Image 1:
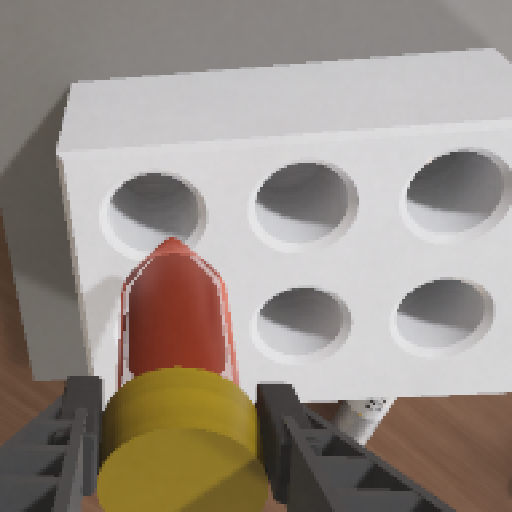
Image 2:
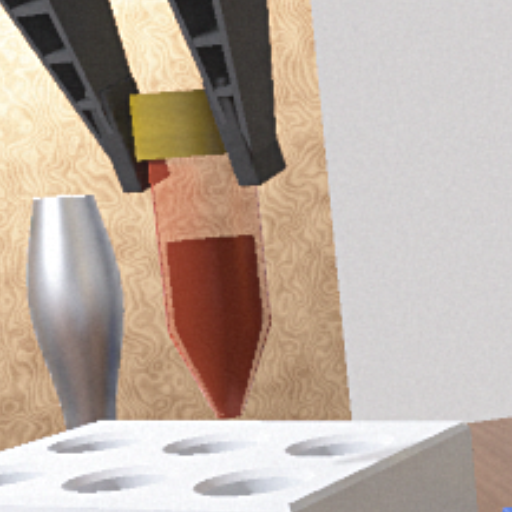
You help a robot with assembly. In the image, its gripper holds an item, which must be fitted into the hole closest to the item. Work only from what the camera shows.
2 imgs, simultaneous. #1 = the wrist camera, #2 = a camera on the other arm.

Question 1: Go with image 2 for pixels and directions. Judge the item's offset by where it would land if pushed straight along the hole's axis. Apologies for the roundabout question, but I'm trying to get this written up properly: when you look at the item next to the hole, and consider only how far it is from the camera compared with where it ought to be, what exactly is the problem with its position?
It's too far from the camera
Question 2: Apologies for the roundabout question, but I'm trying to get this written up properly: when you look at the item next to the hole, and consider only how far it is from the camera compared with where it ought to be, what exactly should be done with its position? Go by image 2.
Move it closer to the camera
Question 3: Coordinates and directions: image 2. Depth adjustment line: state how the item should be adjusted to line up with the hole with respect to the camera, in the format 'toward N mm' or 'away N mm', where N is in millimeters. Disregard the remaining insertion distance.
toward 2 mm
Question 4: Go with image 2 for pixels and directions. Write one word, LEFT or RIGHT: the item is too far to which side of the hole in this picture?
LEFT
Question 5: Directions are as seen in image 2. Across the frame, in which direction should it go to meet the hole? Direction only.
right
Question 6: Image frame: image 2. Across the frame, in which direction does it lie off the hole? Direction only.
left
